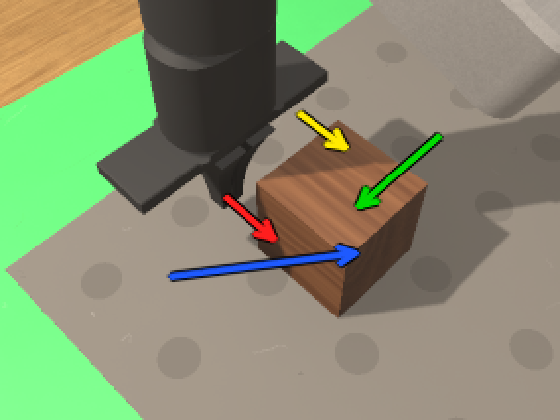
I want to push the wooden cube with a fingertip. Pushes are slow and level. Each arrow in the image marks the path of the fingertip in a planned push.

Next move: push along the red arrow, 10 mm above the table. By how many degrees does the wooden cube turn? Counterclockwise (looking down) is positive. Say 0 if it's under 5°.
13
